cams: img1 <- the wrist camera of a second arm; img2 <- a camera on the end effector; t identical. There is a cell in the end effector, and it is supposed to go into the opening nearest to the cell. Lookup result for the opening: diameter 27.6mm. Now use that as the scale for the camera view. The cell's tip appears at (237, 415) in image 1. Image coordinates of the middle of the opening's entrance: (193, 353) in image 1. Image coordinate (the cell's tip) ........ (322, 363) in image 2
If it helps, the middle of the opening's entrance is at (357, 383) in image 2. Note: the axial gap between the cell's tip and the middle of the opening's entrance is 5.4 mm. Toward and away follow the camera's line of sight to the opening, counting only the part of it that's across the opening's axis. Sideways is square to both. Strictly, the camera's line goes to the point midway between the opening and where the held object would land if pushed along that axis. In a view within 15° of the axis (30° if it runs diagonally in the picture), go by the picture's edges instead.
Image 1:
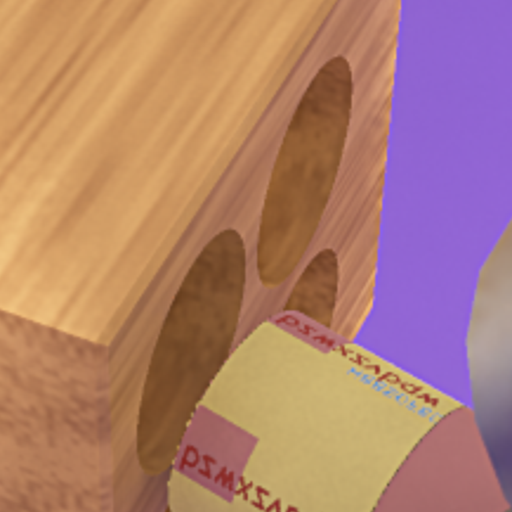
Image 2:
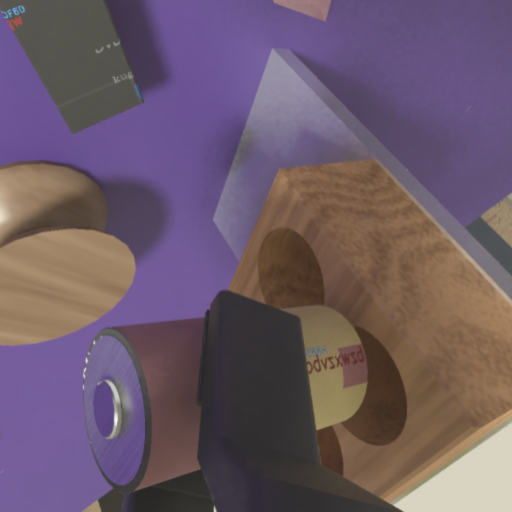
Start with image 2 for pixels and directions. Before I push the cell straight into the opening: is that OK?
Not yet. Tilt the cell's tail end 6° down in the image and 10° farther from the camera, pivoting on its tip. Move the cell 7.0 mm down in the image and 2.0 mm closer to the camera. Then guide it straight in.

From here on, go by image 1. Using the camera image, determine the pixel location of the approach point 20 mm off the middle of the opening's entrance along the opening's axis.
(366, 414)

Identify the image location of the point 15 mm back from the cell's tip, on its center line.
(352, 483)

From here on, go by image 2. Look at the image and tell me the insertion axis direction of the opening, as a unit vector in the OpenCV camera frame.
[0.83, -0.16, 0.54]

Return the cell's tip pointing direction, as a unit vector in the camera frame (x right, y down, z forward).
[0.77, 0.01, 0.64]

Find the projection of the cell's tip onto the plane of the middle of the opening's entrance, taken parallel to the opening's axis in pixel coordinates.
(339, 356)

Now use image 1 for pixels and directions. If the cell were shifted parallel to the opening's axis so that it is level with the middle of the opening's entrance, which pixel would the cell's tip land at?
(191, 399)

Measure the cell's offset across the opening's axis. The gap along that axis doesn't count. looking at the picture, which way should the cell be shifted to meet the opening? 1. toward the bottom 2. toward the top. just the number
2

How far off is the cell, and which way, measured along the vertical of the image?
4.7 mm toward the bottom

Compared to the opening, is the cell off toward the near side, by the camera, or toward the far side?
Toward the far side, 5.5 mm.

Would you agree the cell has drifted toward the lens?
No
